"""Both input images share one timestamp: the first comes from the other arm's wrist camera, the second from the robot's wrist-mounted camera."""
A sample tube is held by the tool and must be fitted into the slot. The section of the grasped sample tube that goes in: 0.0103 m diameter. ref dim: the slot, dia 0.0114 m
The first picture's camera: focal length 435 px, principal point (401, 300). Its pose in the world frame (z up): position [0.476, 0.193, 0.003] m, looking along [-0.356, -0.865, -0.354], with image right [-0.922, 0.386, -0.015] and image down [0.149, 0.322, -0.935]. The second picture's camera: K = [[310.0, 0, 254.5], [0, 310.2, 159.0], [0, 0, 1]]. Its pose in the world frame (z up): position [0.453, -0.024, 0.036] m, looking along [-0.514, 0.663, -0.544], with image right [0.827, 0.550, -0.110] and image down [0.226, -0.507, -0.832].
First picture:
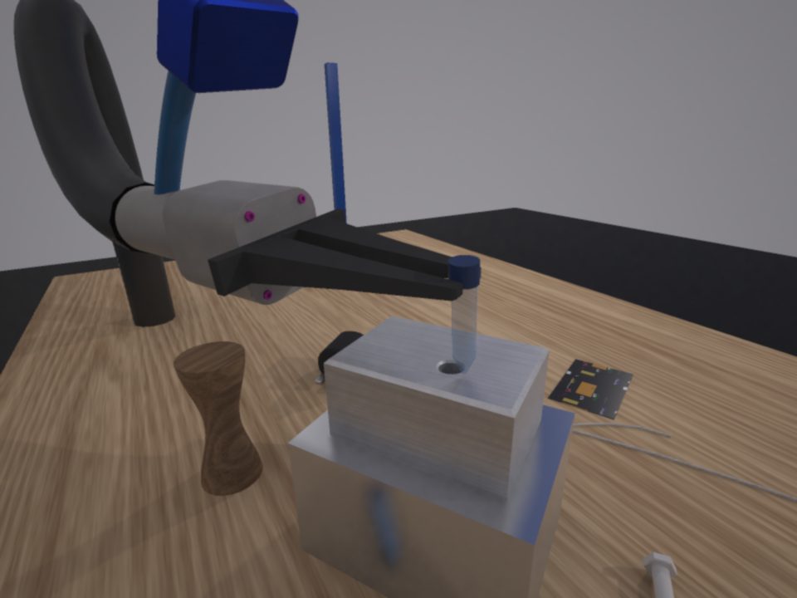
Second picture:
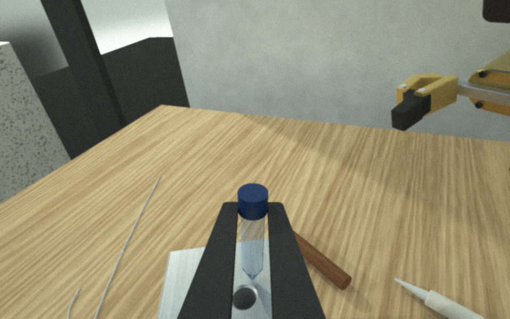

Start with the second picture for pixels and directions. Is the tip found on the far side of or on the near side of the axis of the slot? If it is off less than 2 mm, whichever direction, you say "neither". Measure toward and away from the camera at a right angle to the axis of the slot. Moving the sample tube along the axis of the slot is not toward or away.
Far side

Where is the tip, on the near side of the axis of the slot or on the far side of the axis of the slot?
Far side
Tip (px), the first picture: (464, 372)
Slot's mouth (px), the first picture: (450, 366)
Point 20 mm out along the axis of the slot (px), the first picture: (451, 327)
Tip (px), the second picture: (252, 277)
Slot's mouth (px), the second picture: (244, 297)
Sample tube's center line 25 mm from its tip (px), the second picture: (252, 241)
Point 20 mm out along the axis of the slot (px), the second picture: (238, 270)
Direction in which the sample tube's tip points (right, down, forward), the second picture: [-0.01, 0.85, 0.53]
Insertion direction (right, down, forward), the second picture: [0.11, 0.83, 0.54]
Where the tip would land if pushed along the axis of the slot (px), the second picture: (252, 280)
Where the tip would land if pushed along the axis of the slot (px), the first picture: (463, 376)

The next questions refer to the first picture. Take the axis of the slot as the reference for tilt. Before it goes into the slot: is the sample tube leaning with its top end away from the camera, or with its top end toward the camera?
toward

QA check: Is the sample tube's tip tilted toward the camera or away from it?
The tip is tilted 7° away from the camera.
